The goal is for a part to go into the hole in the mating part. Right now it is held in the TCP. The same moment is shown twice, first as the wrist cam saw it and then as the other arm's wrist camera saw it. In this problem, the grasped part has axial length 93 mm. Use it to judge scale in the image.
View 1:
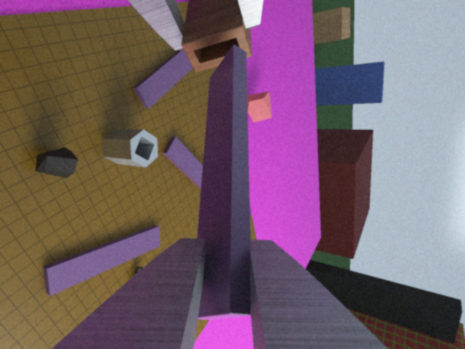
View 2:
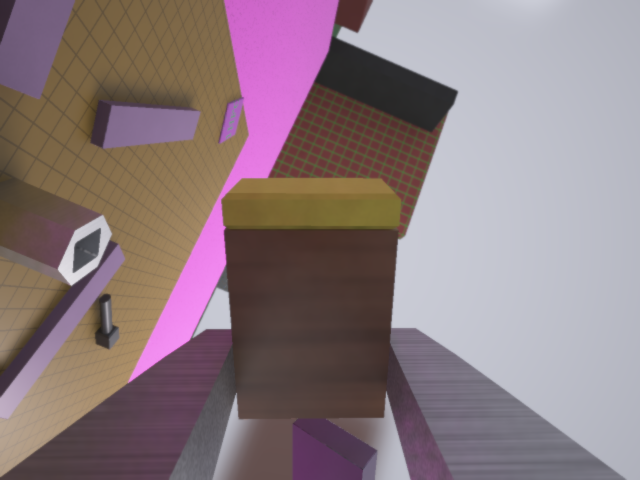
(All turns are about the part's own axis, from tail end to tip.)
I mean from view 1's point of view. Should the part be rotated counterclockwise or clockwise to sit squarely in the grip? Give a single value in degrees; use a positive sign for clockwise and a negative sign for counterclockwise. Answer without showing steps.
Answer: -32

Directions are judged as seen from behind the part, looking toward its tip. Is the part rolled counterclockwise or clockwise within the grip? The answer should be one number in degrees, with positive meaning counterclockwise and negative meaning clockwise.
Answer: -32

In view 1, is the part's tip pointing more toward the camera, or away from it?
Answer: away

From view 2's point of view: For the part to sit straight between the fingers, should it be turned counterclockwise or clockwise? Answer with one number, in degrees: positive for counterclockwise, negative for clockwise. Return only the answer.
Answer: -32

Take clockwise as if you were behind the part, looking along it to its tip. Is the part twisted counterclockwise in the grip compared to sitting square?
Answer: no
